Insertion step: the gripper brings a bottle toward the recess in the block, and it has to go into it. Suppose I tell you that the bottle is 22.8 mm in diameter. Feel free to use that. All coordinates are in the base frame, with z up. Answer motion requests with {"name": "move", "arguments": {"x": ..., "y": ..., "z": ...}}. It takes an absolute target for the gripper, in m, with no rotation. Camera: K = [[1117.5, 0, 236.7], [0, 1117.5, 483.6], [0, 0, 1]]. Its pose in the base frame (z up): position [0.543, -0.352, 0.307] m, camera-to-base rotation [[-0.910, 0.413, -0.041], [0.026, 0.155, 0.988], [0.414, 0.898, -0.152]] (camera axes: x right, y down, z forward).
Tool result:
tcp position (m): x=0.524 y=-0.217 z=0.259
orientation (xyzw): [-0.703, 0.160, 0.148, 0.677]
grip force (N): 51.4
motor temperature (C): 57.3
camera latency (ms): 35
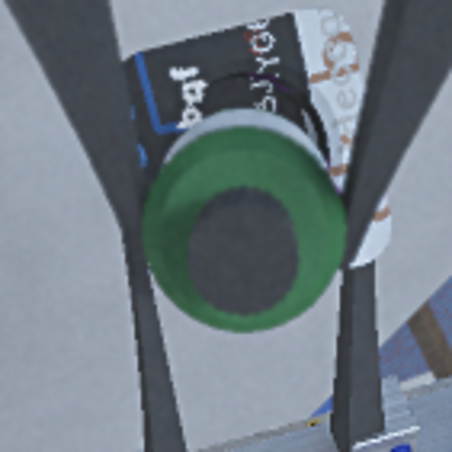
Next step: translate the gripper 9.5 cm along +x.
{"name": "move", "arguments": {"x": 0.619, "y": -0.217, "z": 0.259}}
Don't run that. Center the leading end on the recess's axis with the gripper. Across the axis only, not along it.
{"name": "move", "arguments": {"x": 0.516, "y": -0.219, "z": 0.255}}
